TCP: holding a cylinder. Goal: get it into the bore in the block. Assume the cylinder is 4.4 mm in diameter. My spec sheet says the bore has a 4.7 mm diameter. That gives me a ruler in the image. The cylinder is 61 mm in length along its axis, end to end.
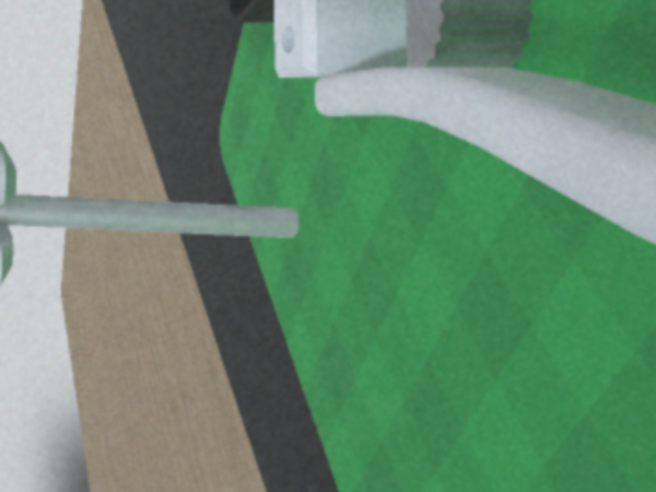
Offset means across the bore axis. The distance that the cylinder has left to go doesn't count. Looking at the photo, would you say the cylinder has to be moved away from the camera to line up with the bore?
Yes
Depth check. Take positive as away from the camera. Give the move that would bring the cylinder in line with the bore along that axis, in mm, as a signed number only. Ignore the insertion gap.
+14.4
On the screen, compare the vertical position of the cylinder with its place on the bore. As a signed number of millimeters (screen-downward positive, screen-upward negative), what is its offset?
+29.7 mm
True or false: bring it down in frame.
False
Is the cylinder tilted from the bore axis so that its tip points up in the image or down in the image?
Down
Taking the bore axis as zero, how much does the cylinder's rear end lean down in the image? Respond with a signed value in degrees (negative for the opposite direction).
-5.0
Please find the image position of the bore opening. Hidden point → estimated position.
[288, 39]
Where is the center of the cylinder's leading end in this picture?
[291, 223]
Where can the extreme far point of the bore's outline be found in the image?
[281, 40]
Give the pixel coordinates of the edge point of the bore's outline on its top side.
[288, 25]
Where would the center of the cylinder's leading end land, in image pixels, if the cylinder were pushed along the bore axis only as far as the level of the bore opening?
[338, 220]
